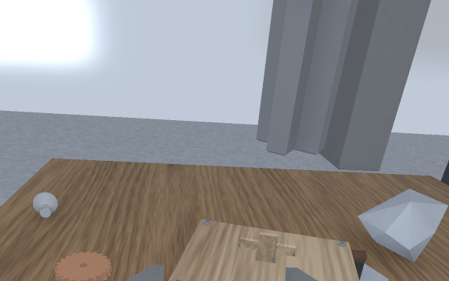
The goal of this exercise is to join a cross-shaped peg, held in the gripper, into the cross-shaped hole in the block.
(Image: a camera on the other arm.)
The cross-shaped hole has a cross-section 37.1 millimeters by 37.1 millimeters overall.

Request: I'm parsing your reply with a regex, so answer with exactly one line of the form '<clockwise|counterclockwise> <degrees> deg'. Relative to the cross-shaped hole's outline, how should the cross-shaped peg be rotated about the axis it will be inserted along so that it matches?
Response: counterclockwise 21 deg
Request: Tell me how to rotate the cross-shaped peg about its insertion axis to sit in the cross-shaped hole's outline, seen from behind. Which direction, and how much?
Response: Counterclockwise, 21 degrees
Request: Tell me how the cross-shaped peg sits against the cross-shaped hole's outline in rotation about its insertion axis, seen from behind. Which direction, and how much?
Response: Clockwise, 21 degrees
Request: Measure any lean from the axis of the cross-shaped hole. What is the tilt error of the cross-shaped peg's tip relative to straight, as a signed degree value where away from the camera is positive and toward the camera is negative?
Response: +6°
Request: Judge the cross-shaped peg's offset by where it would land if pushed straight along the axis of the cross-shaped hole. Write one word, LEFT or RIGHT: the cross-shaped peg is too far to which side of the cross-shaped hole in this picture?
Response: RIGHT
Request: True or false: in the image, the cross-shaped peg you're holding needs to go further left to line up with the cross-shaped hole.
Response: True
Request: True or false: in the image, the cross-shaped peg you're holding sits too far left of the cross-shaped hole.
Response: False
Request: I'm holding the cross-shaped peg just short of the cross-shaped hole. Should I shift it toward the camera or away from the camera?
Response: I should shift it away from the camera.
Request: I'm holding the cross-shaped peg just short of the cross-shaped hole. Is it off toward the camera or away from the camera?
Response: It's off toward the camera.
